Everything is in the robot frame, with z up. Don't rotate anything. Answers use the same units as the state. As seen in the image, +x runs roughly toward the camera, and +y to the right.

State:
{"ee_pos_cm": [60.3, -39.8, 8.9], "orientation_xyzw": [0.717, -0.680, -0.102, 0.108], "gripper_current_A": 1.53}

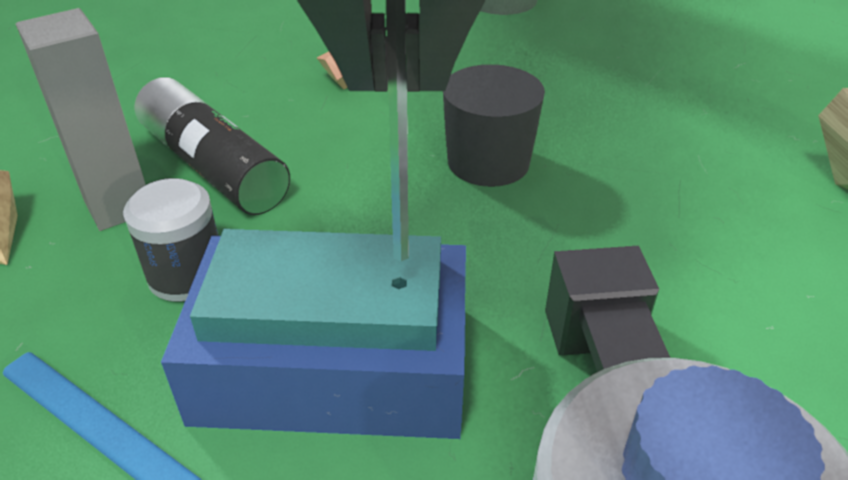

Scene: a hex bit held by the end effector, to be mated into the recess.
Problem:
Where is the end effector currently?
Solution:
[60.3, -39.8, 8.9]

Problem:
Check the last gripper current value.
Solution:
1.53 A

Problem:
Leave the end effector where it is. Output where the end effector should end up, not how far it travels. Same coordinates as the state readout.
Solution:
[60.3, -39.8, 8.9]

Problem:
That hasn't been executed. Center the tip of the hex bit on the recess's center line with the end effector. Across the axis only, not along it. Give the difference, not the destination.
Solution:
[-0.2, -0.1, 0.0]
